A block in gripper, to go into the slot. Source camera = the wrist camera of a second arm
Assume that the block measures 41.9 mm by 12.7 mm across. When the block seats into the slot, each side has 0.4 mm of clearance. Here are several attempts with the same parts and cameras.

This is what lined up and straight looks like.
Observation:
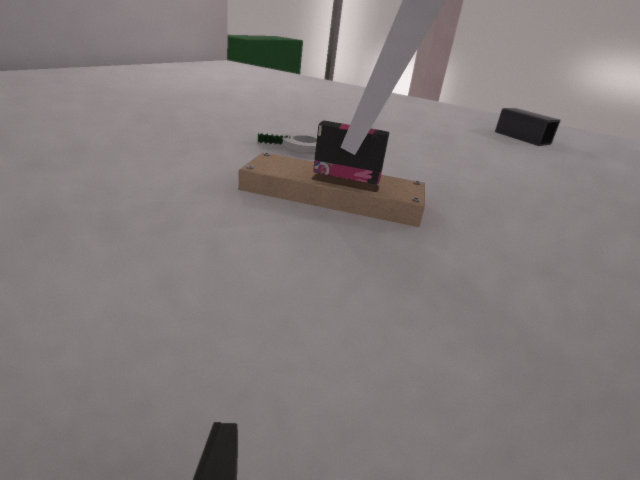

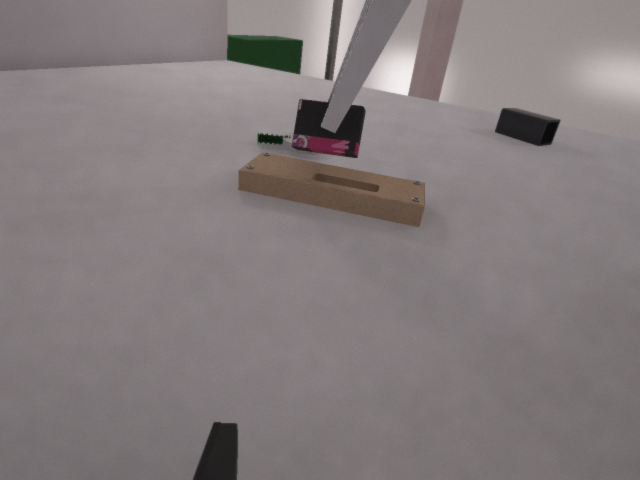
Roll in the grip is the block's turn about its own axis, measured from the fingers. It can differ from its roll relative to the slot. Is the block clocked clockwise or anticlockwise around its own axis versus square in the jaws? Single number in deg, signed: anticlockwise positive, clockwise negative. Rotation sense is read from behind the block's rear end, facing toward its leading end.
-14

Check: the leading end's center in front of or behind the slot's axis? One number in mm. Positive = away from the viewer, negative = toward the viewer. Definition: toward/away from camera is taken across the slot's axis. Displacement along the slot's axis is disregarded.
7.8

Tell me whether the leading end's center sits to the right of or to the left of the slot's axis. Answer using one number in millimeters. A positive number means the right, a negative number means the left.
-15.9

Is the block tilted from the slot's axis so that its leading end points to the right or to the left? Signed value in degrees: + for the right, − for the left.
-2
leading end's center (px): (324, 152)
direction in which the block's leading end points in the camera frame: [-0.17, 0.98, 0.06]

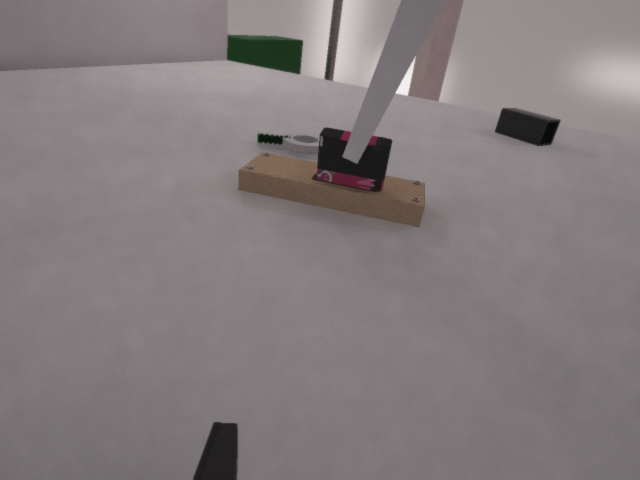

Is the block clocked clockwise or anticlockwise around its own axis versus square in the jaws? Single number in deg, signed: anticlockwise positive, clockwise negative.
0

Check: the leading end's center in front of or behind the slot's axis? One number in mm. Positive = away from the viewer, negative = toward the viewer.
-0.8

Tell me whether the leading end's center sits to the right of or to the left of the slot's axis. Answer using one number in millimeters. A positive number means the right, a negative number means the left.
2.6

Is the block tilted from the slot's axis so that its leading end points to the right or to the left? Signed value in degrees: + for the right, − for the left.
1
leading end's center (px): (349, 181)
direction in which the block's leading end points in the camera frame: [-0.07, 0.78, 0.62]

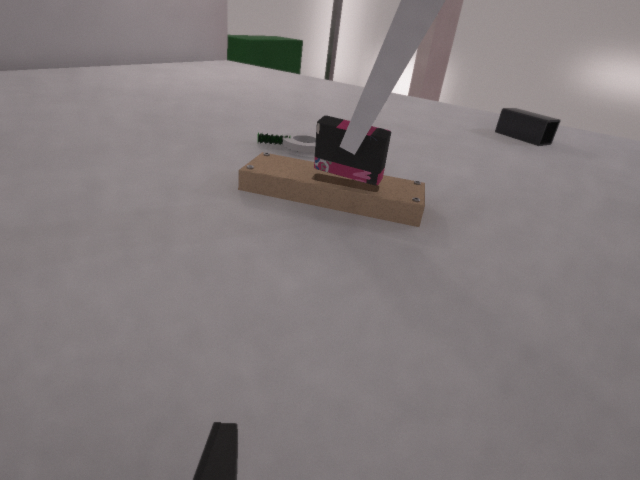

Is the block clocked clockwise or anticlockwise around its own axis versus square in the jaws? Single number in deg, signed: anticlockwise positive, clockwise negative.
-10

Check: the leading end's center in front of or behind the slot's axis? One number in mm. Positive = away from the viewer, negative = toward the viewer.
-6.2

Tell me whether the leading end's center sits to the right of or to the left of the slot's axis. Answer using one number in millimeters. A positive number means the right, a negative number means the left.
0.6

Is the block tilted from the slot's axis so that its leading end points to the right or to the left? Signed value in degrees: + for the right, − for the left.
2
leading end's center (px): (348, 172)
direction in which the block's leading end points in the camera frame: [-0.06, 0.79, 0.61]
